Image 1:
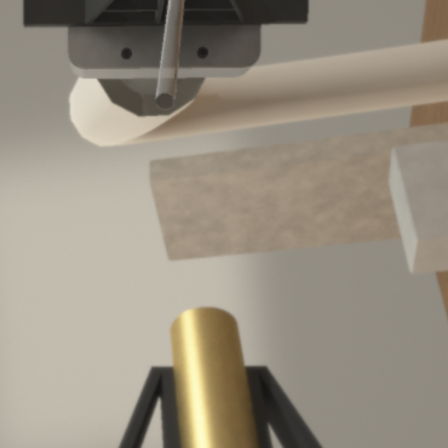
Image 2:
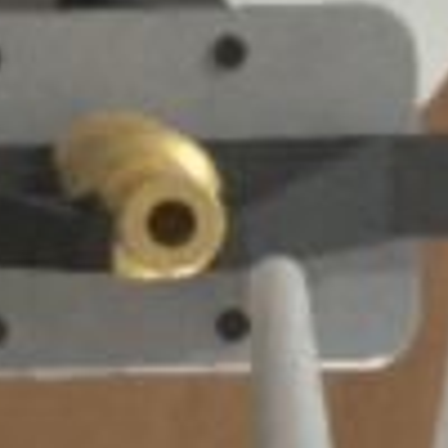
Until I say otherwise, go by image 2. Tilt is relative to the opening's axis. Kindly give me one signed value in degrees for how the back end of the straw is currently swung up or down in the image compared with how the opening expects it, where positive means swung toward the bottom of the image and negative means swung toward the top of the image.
+3°
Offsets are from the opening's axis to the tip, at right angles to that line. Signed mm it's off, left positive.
-2.3 mm
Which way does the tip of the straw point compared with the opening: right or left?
Right
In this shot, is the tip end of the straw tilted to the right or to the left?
It's tilted to the right.
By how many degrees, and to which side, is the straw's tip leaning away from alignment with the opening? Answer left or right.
7 degrees, right
